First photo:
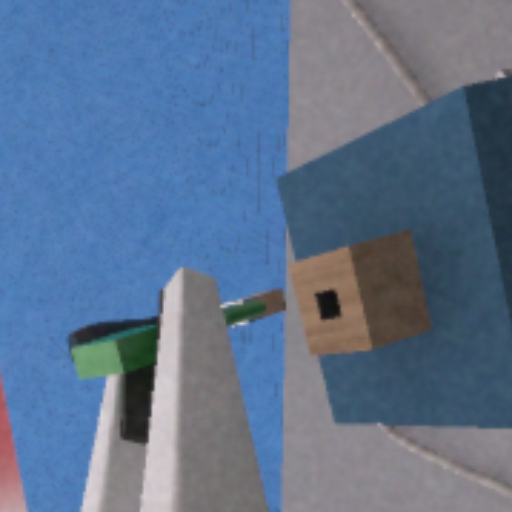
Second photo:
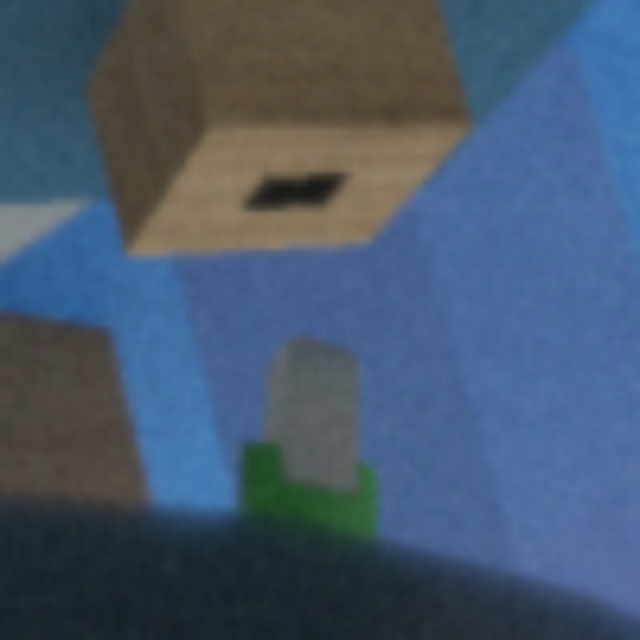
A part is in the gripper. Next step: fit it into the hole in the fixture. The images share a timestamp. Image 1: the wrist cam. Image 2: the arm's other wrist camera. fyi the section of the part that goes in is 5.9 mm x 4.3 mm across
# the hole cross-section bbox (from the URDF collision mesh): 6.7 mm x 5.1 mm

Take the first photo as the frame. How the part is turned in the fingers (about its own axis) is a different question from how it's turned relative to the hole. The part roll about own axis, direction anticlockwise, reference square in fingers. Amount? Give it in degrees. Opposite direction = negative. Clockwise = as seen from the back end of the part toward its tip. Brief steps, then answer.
Across its tip, its midline runs from (274, 291) to (277, 308)
Square in the fingers, that would run from (271, 293) to (280, 306)
So it's rolled about 28° clockwise
=> -28

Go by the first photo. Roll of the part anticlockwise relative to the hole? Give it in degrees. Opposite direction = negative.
-3

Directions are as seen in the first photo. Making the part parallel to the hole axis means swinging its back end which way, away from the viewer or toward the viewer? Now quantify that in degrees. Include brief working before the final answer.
If it were straight, the part would be seen about 59° from end-on
It's seen about 42° from end-on
Its back end leans 59 - 42 = 17° toward the viewer, so its tip points away from the viewer
=> Away, 17°
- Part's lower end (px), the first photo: (275, 299)
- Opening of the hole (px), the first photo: (328, 304)
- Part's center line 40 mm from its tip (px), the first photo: (119, 352)
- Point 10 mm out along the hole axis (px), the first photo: (286, 317)
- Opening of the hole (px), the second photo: (295, 192)
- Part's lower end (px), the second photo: (312, 349)
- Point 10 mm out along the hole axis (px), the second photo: (328, 314)
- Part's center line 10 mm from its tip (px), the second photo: (309, 470)
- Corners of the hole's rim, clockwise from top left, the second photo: (266, 177), (348, 174), (322, 206), (242, 209)
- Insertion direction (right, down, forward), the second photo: [-0.26, -0.95, 0.17]
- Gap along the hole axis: 11.2 mm
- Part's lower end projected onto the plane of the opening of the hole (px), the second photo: (277, 215)
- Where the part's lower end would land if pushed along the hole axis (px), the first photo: (323, 285)

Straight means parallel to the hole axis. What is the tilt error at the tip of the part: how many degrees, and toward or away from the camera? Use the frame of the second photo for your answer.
9° away from the camera

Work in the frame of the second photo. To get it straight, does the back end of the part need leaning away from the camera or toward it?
Away from the camera

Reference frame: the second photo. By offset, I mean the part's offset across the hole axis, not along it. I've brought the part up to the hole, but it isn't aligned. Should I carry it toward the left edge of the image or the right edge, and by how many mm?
The right edge, 1.8 mm

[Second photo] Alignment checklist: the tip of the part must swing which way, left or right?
left
